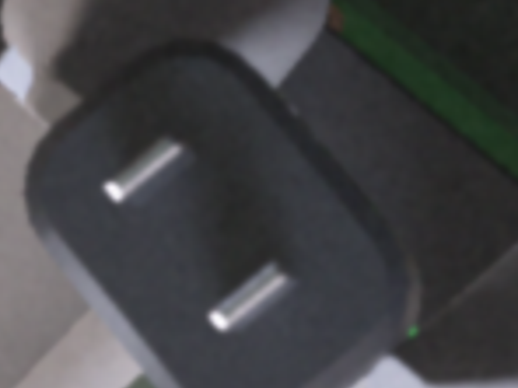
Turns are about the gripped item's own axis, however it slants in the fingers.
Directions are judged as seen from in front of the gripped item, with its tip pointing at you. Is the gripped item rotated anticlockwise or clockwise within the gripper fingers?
Clockwise

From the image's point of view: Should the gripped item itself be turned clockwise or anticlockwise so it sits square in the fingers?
Anticlockwise

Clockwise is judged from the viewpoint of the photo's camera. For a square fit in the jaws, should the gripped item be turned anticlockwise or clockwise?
Anticlockwise
